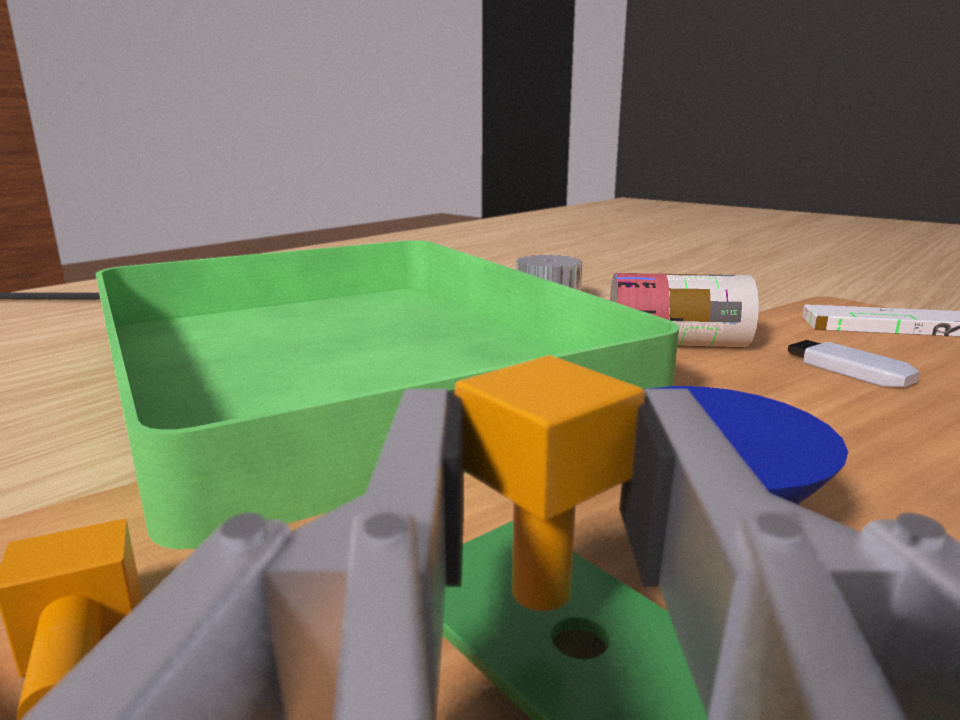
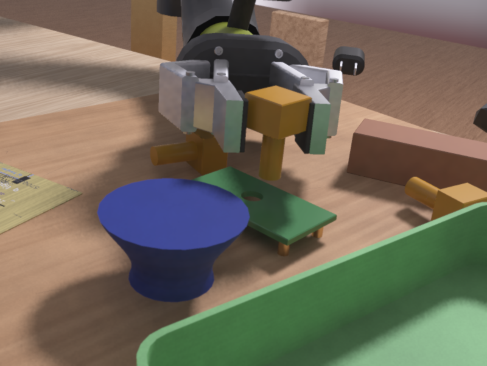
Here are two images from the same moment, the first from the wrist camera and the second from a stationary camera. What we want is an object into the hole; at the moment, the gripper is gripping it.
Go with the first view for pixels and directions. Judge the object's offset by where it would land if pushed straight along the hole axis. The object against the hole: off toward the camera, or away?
toward the camera

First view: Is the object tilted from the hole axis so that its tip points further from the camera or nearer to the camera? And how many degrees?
0°
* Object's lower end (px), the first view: [541, 591]
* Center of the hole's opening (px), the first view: [579, 637]
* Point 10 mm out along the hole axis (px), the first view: [582, 591]
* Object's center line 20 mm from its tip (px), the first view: [544, 490]
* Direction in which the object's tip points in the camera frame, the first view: [0.00, 0.94, 0.33]
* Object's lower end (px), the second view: [269, 176]
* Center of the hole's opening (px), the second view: [252, 196]
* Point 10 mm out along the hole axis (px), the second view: [254, 176]
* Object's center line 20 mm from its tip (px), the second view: [274, 135]
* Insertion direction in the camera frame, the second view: [-0.09, 0.90, 0.42]
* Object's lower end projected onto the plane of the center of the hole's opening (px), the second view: [267, 196]
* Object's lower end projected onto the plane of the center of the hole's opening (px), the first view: [539, 638]

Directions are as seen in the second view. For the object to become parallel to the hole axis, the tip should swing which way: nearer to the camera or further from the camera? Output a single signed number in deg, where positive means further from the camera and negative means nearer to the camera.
0
